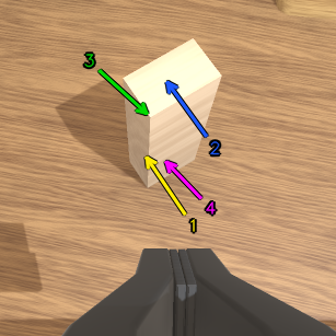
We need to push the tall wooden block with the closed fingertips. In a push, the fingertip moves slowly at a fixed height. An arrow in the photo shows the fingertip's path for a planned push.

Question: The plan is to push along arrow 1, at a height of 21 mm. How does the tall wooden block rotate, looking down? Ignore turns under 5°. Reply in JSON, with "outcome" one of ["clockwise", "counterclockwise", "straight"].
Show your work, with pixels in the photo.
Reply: The push goes from (184, 213) to (146, 157).
In the photo, it goes mostly up.
The center of mass is at (166, 127). Projected to the push's height, it's at (163, 150).
The push's line passes left of the center of mass.
Pushing up, left of the center of mass, turns it clockwise.
Answer: {"outcome": "clockwise"}
